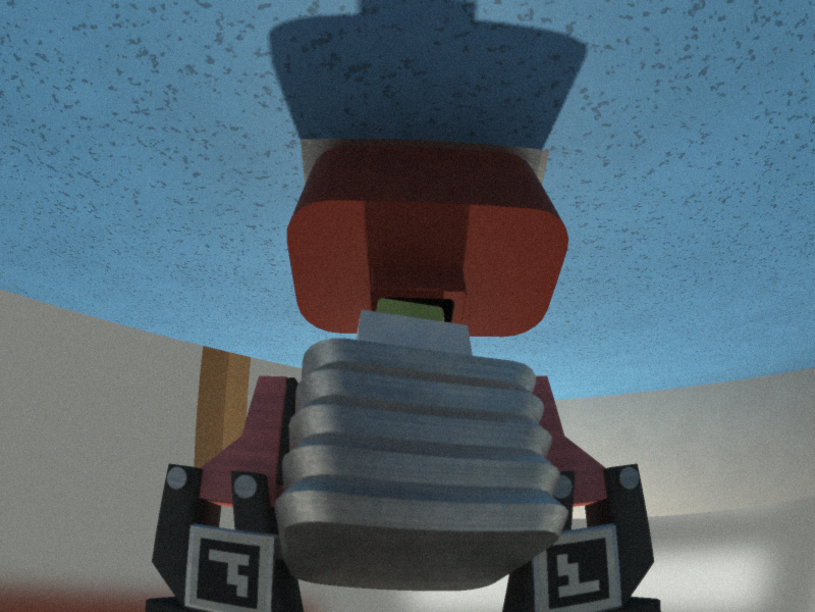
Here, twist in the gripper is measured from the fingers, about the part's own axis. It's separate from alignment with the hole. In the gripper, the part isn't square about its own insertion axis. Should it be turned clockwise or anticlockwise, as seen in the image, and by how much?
anticlockwise, 11.3°
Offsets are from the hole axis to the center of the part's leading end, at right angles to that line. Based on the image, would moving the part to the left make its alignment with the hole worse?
Yes
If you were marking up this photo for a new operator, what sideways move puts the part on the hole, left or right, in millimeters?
Right, 3 mm
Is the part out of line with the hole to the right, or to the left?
left
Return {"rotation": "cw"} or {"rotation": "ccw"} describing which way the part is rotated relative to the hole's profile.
{"rotation": "cw"}
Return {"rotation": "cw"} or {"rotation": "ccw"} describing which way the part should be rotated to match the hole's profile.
{"rotation": "ccw"}
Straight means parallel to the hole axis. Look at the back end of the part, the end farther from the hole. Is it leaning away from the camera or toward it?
Toward it
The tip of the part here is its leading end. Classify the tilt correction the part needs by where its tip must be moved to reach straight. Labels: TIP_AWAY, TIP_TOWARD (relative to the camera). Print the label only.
TIP_TOWARD
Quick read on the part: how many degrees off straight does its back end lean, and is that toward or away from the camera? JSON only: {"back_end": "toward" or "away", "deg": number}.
{"back_end": "toward", "deg": 2.3}
